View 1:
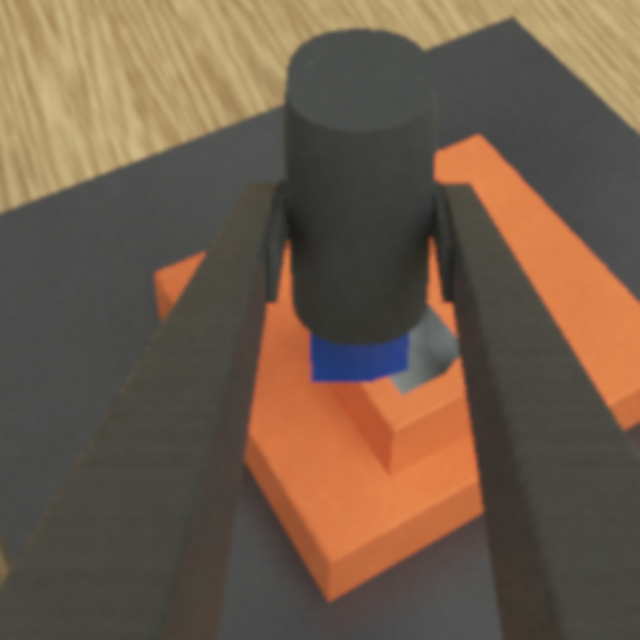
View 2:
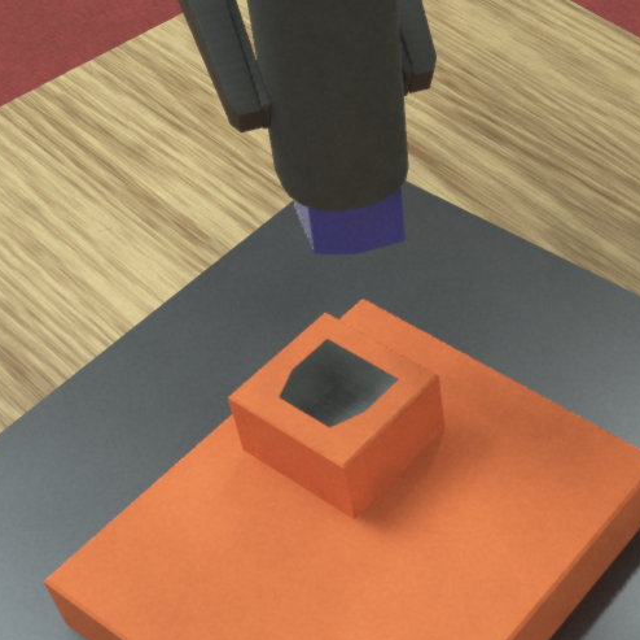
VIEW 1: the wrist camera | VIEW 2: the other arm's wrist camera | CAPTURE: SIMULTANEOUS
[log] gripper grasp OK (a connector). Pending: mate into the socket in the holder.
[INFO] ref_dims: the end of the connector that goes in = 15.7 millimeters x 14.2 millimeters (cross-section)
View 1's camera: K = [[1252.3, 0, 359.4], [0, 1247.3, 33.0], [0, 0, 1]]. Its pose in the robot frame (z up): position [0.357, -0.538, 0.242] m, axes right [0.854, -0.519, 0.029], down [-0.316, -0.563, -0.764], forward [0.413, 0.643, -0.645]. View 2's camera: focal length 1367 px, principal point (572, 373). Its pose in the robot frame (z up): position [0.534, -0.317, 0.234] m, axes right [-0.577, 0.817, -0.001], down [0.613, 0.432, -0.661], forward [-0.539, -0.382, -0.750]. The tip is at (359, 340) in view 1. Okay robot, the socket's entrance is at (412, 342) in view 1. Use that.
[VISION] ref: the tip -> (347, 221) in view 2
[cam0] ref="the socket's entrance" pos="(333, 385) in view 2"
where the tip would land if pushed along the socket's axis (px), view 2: (362, 309)
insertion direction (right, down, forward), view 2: [0.00, 0.66, 0.75]
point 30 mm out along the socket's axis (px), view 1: (423, 226)
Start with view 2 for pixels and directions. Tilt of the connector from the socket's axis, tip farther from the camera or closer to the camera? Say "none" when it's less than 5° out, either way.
none
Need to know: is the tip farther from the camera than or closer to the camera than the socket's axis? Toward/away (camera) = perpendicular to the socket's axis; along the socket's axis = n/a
farther
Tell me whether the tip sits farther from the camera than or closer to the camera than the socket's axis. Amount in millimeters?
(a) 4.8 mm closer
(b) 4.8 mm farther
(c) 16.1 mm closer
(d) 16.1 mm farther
d
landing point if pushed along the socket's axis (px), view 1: (356, 417)
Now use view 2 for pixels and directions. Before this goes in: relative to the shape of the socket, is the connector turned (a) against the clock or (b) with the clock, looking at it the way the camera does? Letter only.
b
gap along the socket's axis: 20.6 mm
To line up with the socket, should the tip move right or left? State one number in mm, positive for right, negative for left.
-7.0
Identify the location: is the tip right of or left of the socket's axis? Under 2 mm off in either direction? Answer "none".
right
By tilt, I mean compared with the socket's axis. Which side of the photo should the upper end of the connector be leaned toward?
The left.
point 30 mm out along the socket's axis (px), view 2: (307, 252)
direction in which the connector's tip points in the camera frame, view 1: [0.00, 0.79, 0.61]
